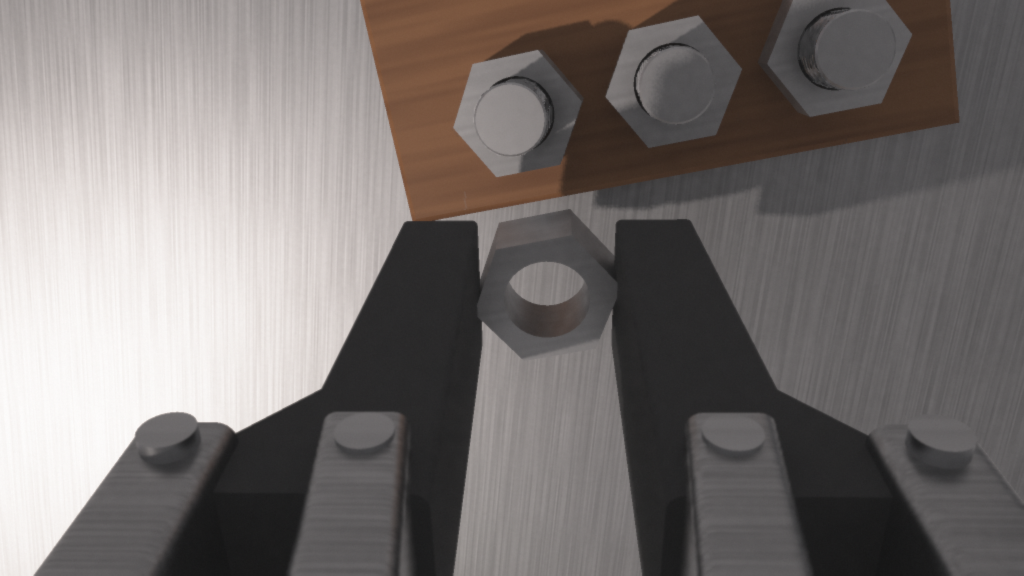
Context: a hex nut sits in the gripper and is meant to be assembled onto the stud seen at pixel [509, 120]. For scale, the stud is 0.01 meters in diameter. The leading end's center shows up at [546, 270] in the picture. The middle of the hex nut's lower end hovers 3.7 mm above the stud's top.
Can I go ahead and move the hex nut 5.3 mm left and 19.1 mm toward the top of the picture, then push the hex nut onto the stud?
Not yet. Tilt the hex nut's rear end 4.4° left and 11.7° toward the top of the picture, pivoting on its leading end. Then make that move, and push it straight on.
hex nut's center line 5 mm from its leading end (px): [546, 287]
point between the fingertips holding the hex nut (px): [546, 285]
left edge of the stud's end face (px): [473, 119]
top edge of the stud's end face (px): [509, 82]
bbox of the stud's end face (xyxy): [473, 82, 546, 156]
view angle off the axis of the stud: 8.1°
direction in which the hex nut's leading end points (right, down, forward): [0.04, -0.46, 0.89]
